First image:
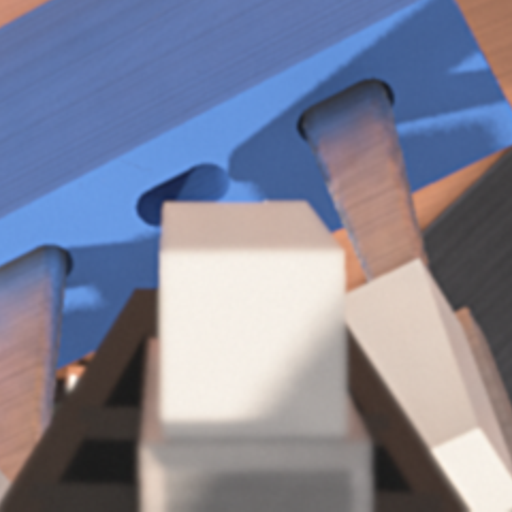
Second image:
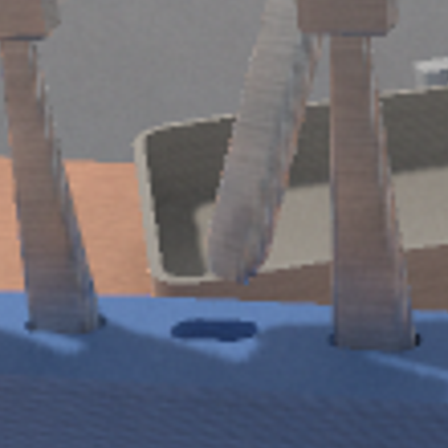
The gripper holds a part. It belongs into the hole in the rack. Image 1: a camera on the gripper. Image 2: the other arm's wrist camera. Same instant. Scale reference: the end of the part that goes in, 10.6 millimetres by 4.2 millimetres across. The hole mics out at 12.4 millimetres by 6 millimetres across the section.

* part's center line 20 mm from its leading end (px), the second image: [266, 128]
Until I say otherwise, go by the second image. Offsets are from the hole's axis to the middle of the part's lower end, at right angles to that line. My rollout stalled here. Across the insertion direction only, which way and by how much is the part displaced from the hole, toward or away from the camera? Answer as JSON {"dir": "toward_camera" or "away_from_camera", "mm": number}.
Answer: {"dir": "toward_camera", "mm": 1.1}
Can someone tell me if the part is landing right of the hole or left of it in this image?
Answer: It's landing right of it.
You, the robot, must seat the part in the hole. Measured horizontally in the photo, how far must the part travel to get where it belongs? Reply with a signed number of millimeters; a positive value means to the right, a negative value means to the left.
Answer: -2.9 mm
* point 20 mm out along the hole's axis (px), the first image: [196, 300]
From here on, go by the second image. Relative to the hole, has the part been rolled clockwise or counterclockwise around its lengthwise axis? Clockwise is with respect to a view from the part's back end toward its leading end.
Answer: clockwise
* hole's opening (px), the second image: [214, 329]
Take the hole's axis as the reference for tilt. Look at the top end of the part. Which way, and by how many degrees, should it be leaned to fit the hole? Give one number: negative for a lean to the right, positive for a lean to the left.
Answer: +21°
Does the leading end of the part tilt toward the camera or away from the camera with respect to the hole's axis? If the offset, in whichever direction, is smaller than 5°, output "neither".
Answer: toward
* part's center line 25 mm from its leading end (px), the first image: [215, 250]
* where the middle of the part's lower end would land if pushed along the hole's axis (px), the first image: [204, 182]
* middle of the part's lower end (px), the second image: [229, 279]
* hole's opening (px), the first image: [183, 195]
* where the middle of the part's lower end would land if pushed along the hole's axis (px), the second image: [236, 330]
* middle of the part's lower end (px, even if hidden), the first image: [209, 218]
